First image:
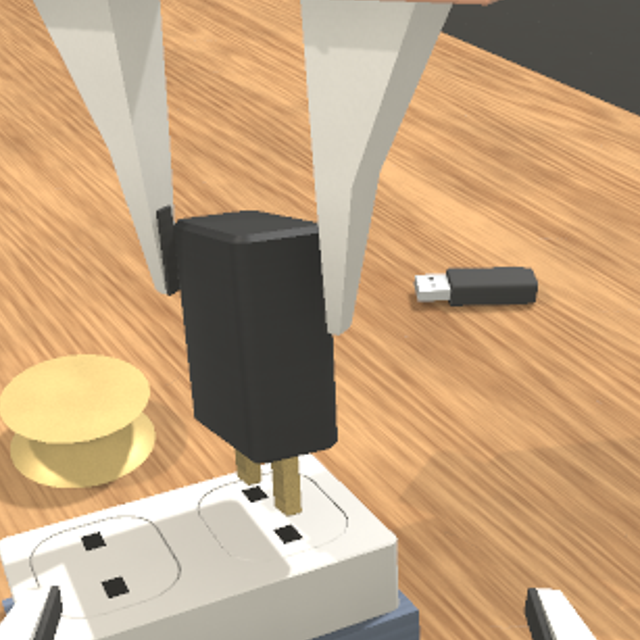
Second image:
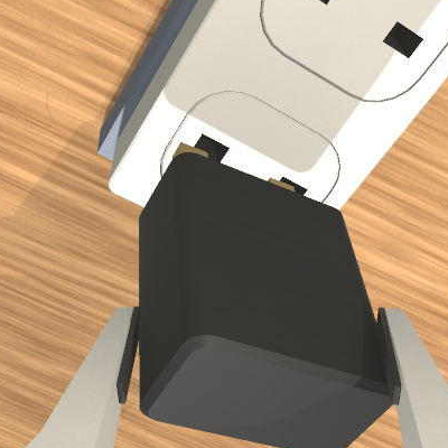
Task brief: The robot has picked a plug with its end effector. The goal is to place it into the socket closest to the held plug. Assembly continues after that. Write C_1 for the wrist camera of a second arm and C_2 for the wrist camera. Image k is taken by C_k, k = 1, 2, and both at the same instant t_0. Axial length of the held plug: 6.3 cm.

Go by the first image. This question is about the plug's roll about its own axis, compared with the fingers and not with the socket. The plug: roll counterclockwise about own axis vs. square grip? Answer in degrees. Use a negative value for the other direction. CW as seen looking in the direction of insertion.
-30

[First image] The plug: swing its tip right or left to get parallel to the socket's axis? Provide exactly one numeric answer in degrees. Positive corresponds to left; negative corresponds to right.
-2

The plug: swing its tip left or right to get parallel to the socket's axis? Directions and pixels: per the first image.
right

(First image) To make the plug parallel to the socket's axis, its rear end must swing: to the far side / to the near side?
near side

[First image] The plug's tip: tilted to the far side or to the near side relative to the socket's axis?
near side

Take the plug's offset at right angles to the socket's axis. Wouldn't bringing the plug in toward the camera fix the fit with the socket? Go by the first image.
No

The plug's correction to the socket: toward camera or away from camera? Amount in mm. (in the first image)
Away from camera, 6.8 mm.

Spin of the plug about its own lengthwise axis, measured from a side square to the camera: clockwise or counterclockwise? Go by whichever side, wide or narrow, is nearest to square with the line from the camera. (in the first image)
counterclockwise

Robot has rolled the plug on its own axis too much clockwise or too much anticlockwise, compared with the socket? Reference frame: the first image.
anticlockwise
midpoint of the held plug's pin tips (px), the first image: (268, 495)
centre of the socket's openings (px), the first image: (270, 513)
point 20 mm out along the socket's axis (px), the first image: (262, 442)
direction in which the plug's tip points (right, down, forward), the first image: [0.07, 0.90, 0.42]
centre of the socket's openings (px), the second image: (251, 170)
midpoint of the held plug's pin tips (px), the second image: (234, 170)
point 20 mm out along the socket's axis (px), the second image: (256, 217)
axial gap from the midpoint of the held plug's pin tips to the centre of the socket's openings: 9.2 mm
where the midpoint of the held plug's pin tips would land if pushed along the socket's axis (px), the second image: (233, 150)
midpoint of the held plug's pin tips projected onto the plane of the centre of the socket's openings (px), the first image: (271, 527)

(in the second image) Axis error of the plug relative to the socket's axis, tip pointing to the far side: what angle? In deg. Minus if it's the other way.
-7
